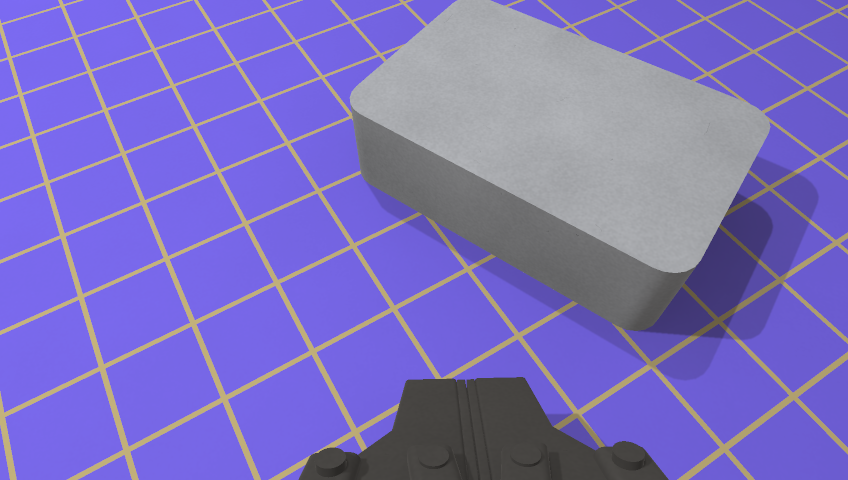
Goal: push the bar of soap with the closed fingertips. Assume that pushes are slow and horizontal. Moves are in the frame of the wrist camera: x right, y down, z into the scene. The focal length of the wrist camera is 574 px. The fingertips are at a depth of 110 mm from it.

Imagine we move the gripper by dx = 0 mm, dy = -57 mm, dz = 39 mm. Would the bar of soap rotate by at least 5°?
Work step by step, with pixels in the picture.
The push goes from (465, 400) to (453, 137).
In the picture, it goes mostly up.
The center of mass is at (545, 146).
The push's line passes left of the center of mass.
Pushing up, left of the center of mass, turns it clockwise.
Answer: Yes.
